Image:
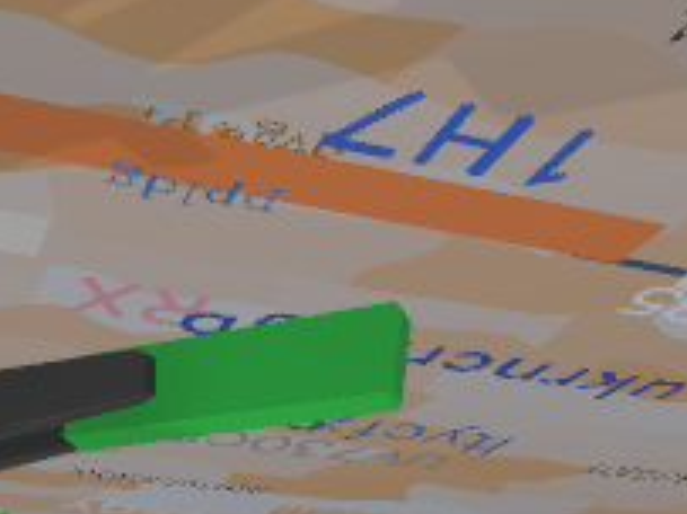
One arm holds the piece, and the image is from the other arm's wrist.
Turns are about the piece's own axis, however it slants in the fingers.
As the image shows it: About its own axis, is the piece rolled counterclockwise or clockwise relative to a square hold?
clockwise
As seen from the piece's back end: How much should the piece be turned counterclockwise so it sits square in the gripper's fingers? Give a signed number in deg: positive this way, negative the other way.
-12.2
